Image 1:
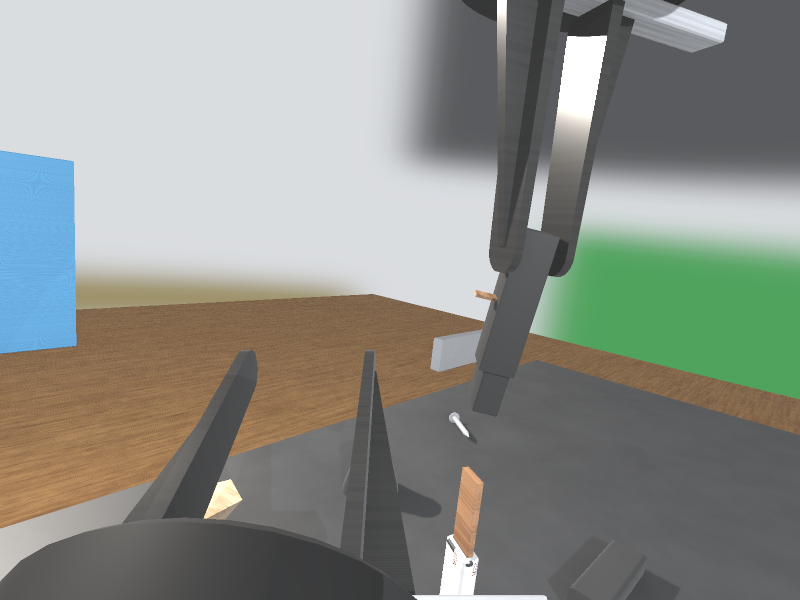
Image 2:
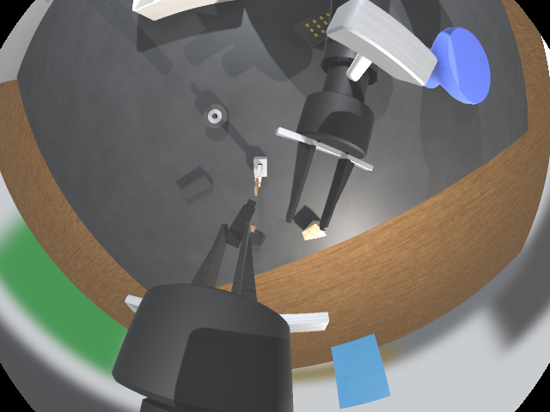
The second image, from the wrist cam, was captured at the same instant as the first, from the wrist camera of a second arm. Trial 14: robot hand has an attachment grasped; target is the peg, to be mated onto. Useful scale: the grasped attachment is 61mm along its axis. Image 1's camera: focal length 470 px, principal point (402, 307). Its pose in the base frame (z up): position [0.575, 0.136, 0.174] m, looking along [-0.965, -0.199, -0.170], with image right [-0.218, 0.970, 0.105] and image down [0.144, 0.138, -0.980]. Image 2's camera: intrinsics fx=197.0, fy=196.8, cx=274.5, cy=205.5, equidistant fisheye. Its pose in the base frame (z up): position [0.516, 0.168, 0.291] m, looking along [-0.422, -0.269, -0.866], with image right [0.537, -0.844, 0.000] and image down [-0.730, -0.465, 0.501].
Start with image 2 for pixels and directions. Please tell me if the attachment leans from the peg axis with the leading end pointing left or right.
Right
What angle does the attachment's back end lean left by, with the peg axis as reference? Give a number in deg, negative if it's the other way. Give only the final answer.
7
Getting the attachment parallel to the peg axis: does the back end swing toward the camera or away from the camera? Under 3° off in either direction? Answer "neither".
Away
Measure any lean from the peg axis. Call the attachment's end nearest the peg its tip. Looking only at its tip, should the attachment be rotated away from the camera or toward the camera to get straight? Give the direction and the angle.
Toward the camera, 6°
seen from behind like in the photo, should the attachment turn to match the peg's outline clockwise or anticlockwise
anticlockwise
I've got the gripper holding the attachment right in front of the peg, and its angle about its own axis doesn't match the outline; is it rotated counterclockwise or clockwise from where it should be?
It's rotated 22° clockwise from where it should be.
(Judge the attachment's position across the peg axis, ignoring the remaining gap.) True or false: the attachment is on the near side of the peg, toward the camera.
False
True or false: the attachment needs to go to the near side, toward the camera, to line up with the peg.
True
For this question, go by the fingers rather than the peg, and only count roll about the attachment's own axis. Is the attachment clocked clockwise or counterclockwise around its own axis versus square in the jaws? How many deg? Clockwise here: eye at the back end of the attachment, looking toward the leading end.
23° clockwise
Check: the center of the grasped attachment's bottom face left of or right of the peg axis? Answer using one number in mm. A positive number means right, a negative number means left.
-2
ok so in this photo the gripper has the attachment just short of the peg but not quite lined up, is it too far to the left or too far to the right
too far to the left
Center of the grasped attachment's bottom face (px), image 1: (481, 402)
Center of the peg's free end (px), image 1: (472, 475)
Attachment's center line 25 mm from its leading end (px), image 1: (502, 336)
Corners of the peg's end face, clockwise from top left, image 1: (462, 467), (468, 466), (484, 483), (477, 484)
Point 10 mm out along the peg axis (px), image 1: (476, 447)
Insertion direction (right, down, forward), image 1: [-0.10, 0.98, 0.17]
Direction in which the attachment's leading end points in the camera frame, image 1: [-0.23, 0.94, 0.26]
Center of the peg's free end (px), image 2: (255, 191)
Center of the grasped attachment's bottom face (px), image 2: (250, 207)
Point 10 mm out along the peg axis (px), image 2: (254, 195)
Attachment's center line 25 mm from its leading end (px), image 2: (244, 217)
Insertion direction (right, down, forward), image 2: [0.00, -0.50, 0.87]
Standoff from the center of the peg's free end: 23 mm
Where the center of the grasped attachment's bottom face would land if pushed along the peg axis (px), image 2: (252, 197)
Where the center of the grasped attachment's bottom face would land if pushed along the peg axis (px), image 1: (473, 463)
